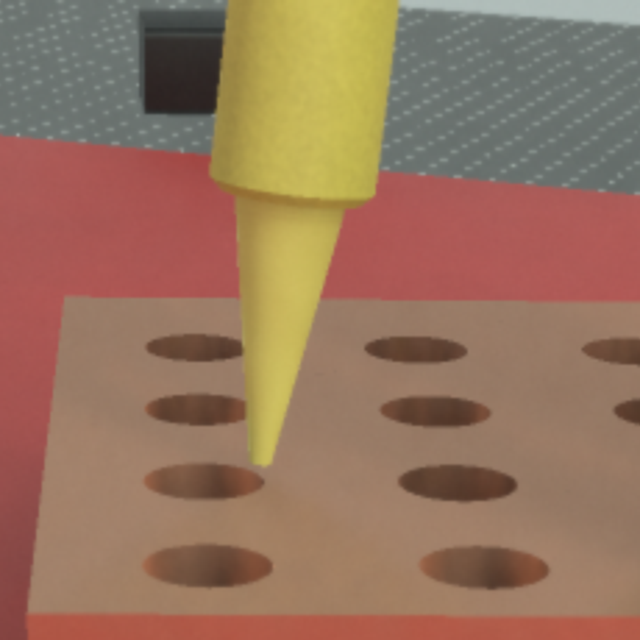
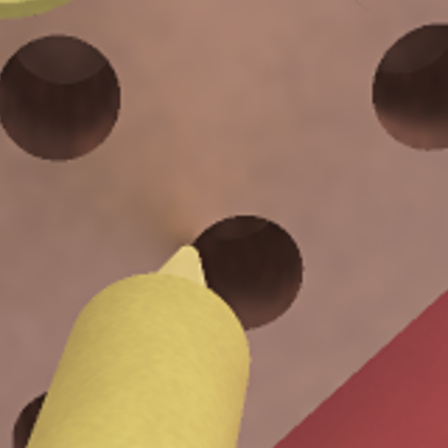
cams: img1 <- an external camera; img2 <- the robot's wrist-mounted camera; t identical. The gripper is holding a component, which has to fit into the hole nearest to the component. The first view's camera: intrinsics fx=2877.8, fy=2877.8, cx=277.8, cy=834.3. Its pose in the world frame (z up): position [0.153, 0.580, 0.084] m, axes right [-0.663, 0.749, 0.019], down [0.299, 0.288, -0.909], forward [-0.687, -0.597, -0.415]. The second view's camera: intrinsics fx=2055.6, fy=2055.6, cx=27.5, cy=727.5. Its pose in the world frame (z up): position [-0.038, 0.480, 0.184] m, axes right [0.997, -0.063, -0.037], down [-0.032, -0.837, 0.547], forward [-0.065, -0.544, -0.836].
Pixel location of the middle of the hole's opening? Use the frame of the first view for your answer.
(203, 481)
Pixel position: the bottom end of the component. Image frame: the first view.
(259, 462)
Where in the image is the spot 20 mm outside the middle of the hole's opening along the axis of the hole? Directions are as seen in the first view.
(205, 260)
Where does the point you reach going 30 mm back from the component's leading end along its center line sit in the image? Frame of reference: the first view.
(299, 125)
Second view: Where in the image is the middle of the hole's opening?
(242, 273)
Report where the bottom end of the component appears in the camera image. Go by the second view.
(187, 256)
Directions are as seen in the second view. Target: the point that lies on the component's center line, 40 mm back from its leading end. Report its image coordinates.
(135, 440)
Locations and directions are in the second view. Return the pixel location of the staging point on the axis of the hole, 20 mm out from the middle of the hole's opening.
(255, 361)
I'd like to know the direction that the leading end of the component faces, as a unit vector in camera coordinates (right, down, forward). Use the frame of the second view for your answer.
[0.16, -0.53, 0.83]
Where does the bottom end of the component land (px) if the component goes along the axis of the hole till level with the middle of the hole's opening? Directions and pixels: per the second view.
(187, 251)
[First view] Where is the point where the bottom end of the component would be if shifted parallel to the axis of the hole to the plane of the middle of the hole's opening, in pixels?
(259, 474)
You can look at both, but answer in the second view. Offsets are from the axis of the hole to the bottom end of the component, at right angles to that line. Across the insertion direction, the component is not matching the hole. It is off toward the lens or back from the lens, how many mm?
Toward the lens, 2.7 mm.
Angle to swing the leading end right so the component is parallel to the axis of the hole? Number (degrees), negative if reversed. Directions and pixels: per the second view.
-6.9
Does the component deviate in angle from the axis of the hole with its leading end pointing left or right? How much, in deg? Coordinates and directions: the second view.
right, 6.9 degrees
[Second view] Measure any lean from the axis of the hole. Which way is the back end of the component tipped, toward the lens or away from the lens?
Toward the lens
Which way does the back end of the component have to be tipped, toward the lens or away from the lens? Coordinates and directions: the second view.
Away from the lens
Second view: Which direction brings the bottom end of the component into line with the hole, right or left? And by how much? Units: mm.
right, 4.7 mm
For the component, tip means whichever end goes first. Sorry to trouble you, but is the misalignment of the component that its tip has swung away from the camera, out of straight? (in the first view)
No
